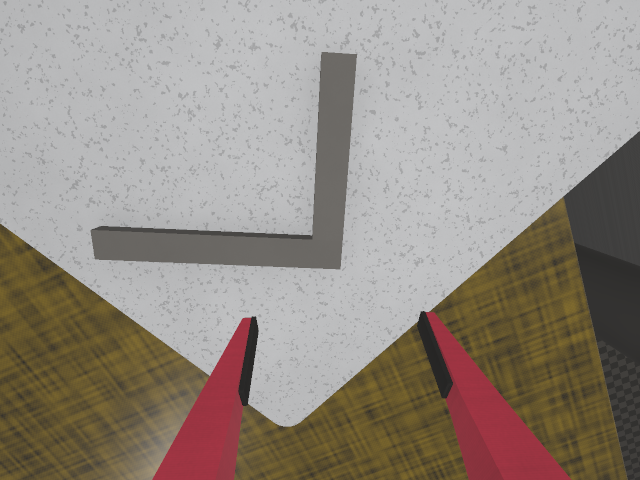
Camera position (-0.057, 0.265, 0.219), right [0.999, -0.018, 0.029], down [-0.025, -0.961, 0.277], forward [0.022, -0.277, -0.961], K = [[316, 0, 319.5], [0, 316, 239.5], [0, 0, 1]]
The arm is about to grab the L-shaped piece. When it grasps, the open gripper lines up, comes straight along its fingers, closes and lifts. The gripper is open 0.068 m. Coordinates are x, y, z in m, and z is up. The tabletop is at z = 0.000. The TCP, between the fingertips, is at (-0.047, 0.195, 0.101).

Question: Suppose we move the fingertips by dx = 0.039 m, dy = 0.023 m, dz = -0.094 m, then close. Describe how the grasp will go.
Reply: A finger hits the L-shaped piece on the way in.

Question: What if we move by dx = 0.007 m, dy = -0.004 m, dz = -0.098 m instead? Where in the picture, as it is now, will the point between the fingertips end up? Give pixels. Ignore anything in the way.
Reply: (336, 255)

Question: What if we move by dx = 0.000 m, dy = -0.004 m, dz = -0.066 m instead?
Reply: (329, 270)
